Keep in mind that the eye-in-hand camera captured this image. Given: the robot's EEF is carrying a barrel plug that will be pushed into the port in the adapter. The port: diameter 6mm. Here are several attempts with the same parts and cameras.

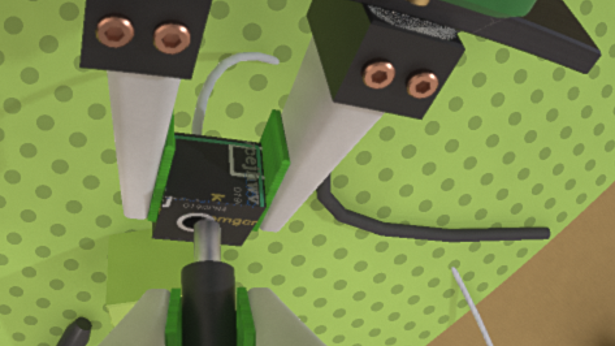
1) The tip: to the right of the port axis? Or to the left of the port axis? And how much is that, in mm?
right, 2.2 mm
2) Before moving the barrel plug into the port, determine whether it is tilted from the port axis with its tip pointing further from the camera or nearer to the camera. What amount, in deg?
nearer, 1°
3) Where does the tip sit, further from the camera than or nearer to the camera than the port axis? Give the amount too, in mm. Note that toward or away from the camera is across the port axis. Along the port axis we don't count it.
0.0 mm
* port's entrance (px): (196, 222)

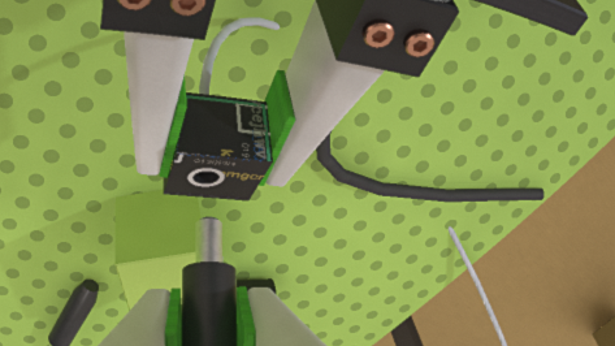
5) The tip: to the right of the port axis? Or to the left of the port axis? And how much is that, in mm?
right, 0.2 mm
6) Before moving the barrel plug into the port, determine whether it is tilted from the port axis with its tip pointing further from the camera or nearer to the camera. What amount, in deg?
nearer, 1°
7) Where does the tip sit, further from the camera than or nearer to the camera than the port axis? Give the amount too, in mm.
nearer, 3.0 mm
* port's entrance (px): (206, 177)

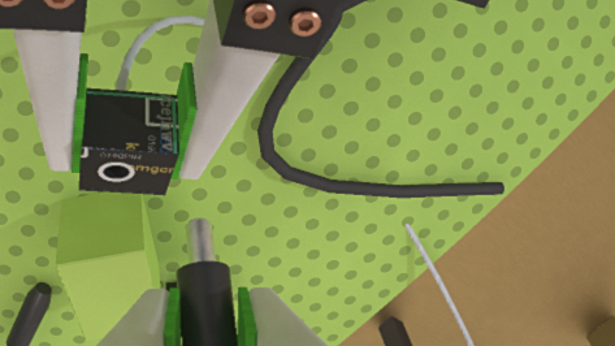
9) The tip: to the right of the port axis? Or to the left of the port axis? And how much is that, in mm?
right, 17.4 mm
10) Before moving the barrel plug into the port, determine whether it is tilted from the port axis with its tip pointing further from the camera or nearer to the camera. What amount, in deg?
nearer, 1°
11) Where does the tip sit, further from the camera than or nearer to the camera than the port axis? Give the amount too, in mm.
nearer, 2.5 mm
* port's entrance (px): (116, 172)

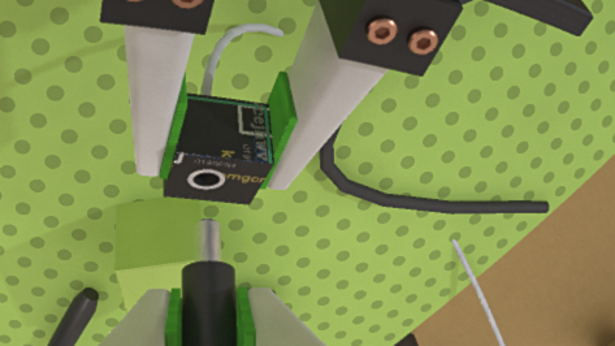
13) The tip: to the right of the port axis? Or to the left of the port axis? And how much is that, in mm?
0.0 mm
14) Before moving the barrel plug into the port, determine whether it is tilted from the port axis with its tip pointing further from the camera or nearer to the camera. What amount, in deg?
0°
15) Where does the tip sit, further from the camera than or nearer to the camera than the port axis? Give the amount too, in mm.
0.0 mm
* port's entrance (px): (206, 179)

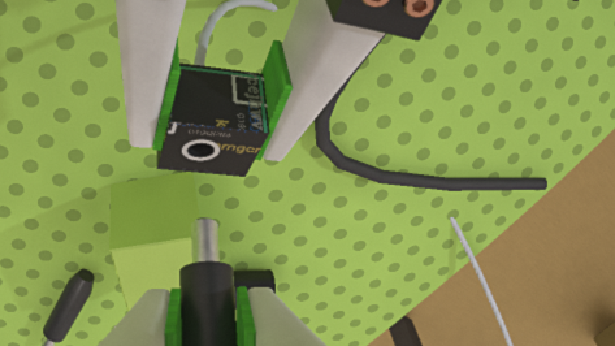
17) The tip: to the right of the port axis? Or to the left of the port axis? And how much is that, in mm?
right, 0.2 mm
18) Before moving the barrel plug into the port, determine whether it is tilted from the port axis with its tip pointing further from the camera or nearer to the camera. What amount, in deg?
nearer, 1°
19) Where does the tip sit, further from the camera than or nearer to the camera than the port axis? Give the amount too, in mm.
further, 3.8 mm
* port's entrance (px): (200, 150)

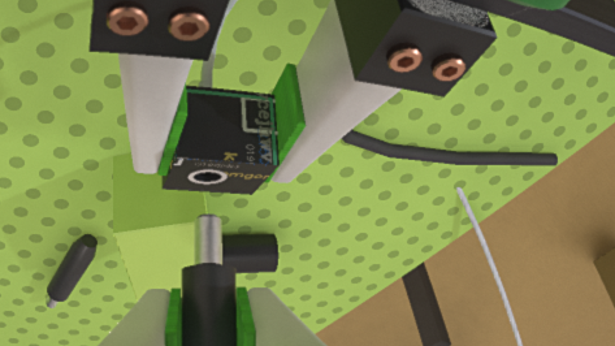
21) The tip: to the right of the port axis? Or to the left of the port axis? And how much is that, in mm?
left, 0.1 mm
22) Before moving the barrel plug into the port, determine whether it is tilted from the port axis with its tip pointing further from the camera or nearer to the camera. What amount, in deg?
0°
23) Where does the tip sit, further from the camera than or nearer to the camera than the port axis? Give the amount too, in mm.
nearer, 0.1 mm
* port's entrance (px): (207, 176)
